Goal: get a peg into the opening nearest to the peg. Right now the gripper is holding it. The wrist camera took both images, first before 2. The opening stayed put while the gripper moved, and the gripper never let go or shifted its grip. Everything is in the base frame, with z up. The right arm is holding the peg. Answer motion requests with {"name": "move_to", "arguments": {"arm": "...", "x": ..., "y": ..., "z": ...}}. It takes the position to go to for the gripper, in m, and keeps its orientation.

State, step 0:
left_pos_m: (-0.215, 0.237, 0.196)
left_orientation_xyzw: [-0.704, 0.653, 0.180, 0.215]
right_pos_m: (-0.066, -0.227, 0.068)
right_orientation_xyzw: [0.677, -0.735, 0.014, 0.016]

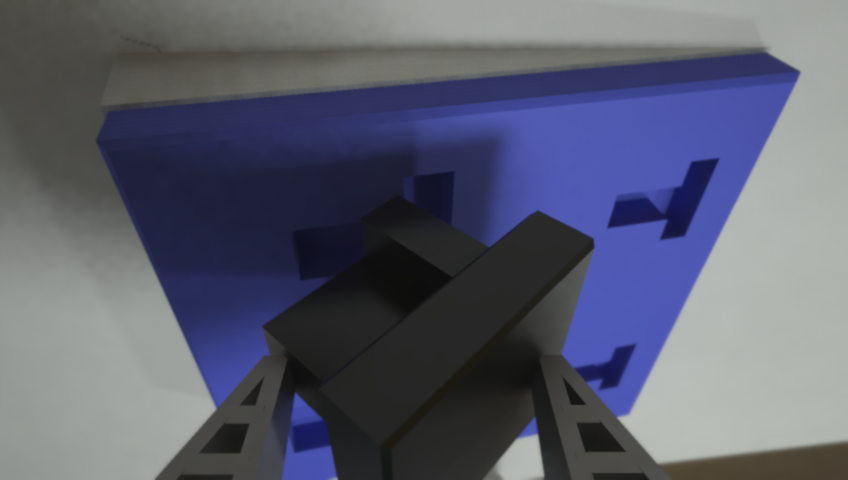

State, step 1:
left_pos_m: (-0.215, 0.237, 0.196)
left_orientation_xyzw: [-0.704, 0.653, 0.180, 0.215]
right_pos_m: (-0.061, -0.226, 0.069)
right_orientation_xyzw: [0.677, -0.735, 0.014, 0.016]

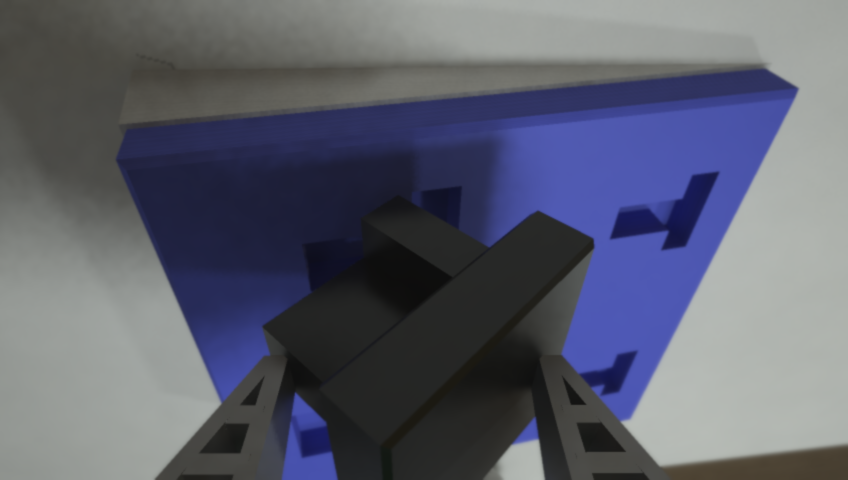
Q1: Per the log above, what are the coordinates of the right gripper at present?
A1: (-0.061, -0.226, 0.069)
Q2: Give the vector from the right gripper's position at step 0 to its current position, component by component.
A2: (0.005, 0.001, 0.001)
